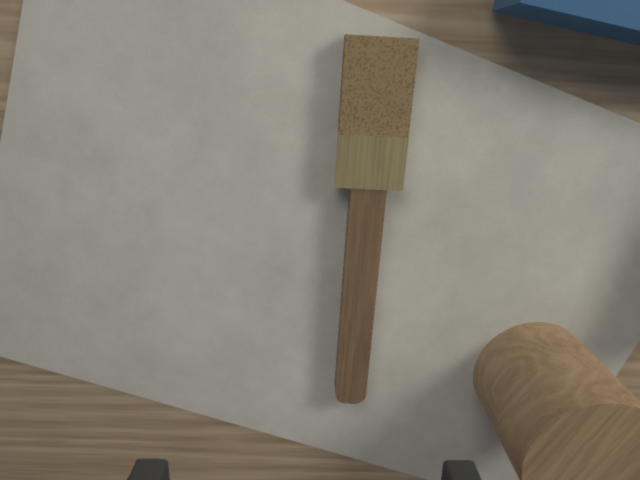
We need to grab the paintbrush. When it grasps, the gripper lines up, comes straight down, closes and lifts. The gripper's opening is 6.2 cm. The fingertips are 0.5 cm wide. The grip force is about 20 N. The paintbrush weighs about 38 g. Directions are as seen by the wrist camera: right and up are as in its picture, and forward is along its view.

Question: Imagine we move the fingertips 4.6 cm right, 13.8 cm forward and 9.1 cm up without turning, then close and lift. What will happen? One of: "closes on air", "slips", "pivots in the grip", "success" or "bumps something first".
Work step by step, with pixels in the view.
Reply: Open fingertips: [342, 163] and [464, 166]
Their height above the table: 0.6 cm
Way in: a finger hits the paintbrush at [337, 159].
Answer: bumps something first
